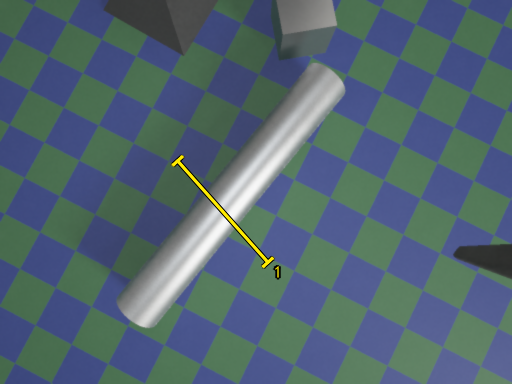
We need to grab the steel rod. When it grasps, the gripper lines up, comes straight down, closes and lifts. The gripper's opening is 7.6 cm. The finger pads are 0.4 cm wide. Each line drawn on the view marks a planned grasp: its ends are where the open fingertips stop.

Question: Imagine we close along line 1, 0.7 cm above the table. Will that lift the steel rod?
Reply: Yes.
